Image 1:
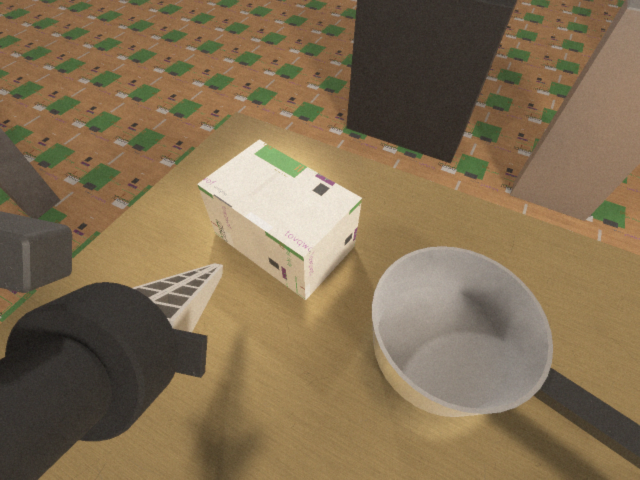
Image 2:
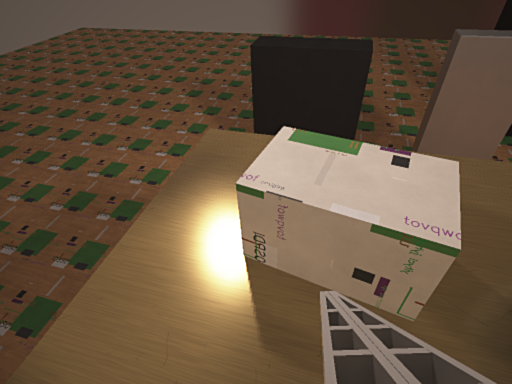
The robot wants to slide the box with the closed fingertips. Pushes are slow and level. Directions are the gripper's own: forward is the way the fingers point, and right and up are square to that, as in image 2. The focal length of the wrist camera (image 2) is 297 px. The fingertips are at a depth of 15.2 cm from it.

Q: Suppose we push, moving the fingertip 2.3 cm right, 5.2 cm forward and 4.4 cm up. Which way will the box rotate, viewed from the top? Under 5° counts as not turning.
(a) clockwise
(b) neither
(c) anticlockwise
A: b
